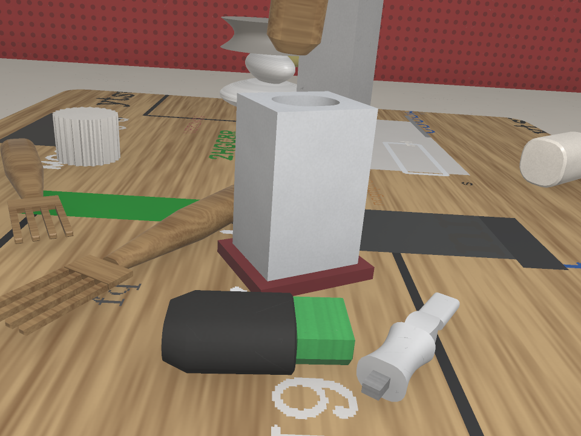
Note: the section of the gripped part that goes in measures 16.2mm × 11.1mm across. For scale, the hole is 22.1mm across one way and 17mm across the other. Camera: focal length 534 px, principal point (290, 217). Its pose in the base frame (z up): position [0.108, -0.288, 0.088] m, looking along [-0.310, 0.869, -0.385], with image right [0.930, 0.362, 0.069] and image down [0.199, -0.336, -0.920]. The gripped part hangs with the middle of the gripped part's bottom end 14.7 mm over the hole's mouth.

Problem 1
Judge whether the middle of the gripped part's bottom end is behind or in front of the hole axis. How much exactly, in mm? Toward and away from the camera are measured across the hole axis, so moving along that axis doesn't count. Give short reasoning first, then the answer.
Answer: Leading end at (291, 51), hole at (305, 100)
Gap along the axis ≈ 14.7 mm
Pushed straight in, it lands at (288, 101)
Its miss has a component of 1.8 px toward the viewer
Scale that way ≈ 0.59 px/mm
Offset = 1.8 / 0.59 = 3.1 mm
=> 3.1 mm in front
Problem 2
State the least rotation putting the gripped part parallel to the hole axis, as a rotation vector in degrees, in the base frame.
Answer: [-6, -8, 0]
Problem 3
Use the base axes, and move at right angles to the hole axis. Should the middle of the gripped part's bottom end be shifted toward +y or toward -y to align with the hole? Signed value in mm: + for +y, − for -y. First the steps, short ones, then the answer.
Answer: Move to the right ≈ 5.4 mm, along [0.94, 0.34, 0.00]
Move away from the viewer ≈ 3.1 mm, along [-0.34, 0.94, 0.00]
y: 5.4 × 0.34 + 3.1 × 0.94 = 4.8 mm
=> 4.8
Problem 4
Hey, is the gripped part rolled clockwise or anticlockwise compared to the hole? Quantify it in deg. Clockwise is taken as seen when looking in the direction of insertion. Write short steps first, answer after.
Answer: Across its leading end, its midline runs from (275, 49) to (307, 53)
Matched to the hole, that would run from (277, 50) to (306, 51)
So it's rolled about 22° clockwise
=> 22° clockwise
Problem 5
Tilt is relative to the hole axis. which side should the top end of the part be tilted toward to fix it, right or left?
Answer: left
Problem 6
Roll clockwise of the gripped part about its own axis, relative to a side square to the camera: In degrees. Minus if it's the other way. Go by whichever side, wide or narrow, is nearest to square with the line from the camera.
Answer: -7
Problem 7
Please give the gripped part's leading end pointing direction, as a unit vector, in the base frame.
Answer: [-0.13, 0.11, -0.99]
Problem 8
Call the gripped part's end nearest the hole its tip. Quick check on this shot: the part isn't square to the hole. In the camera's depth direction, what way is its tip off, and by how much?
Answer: Away from the camera, 9°
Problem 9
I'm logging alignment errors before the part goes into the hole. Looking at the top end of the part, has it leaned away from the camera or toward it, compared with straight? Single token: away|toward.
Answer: toward
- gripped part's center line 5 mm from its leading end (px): (294, 34)
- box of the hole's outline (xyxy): [271, 95, 339, 106]
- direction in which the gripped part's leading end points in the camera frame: [-0.15, 0.84, 0.52]
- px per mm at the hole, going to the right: 3.2
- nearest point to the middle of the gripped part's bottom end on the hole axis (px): (309, 51)
